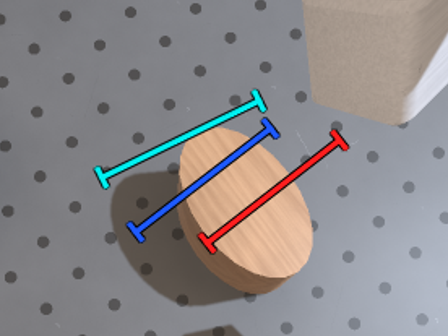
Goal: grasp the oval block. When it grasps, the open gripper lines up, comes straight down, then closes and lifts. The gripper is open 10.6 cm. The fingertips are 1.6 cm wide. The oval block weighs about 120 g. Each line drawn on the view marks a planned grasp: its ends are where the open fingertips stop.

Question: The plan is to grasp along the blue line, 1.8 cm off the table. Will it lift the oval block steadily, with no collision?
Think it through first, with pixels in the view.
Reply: Open fingertips: [135, 232] and [270, 128]
Way in: clear.
The fingers overlap it by 2.6 cm from their tips.
Width at the pads: 4.8 cm
Once gripped, the pads press on it about 25° from head-on.
Weight: about 120 g
Center of mass: [238, 217], 3.3 cm horizontally from the middle of where it's gripped
The pads can hold that.
Answer: Yes.
